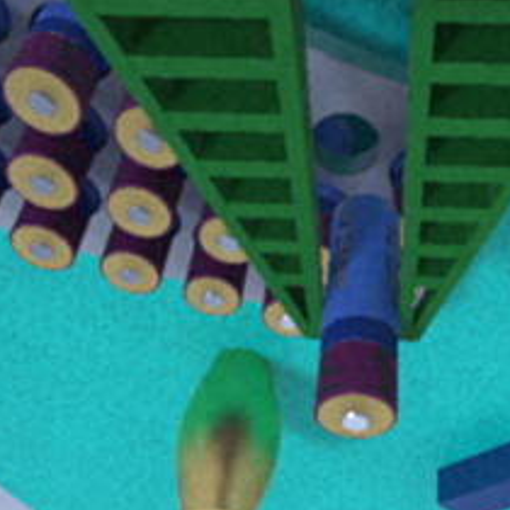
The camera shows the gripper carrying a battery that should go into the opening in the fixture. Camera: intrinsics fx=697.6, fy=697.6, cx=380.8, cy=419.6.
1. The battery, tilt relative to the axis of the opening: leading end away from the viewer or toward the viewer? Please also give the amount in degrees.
0°
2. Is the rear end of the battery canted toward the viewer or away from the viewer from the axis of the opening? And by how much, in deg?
0°
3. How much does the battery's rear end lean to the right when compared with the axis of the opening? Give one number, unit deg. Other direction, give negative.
0
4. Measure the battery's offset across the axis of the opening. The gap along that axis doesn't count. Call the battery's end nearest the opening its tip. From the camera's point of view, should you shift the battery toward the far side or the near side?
The near side
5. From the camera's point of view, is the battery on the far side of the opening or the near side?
The far side
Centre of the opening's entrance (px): (345, 145)
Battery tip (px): (366, 220)
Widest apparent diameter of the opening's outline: 73 px
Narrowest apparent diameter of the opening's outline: 63 px
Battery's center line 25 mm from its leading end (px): (361, 308)
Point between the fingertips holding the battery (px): (362, 332)
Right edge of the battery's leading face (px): (400, 223)
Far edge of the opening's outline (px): (343, 176)
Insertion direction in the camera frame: [0.03, -0.83, 0.56]
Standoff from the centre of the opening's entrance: 23.5 mm
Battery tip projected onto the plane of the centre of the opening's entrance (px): (370, 151)
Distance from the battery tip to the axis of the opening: 5.9 mm
